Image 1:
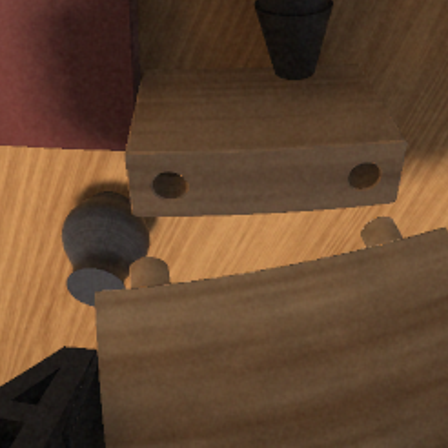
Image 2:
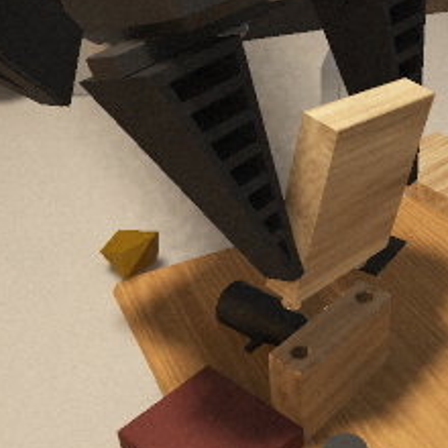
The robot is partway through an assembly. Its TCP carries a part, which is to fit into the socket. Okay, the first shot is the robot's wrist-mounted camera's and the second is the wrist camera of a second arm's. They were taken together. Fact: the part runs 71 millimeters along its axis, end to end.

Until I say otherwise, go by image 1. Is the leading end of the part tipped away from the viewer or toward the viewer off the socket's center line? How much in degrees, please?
toward, 10 degrees
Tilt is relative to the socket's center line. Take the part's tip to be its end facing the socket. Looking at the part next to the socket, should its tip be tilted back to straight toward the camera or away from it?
Its tip should be tilted back away from the camera.
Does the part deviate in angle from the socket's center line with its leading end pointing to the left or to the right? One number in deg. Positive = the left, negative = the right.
7
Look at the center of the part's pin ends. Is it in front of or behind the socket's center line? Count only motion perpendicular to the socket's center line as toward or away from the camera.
in front
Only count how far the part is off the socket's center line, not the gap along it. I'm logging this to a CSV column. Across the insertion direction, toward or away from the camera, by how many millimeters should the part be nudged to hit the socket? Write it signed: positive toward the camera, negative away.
-2.1
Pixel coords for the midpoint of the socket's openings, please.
(269, 183)
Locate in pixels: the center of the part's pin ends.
(267, 248)
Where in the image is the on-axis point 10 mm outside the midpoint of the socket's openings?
(275, 216)
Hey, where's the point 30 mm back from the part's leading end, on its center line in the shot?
(323, 415)
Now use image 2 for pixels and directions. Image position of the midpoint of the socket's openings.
(333, 323)
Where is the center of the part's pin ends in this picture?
(325, 283)
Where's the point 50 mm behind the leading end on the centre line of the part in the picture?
(358, 161)
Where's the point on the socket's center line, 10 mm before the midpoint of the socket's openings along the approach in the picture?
(333, 302)
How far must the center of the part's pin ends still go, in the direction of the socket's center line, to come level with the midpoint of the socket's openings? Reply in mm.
19.9 mm
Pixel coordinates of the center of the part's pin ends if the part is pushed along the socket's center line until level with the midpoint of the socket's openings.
(325, 324)
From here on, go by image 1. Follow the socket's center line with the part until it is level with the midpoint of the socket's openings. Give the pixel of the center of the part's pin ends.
(255, 177)
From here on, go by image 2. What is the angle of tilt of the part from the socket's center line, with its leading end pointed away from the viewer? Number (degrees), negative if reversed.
-1
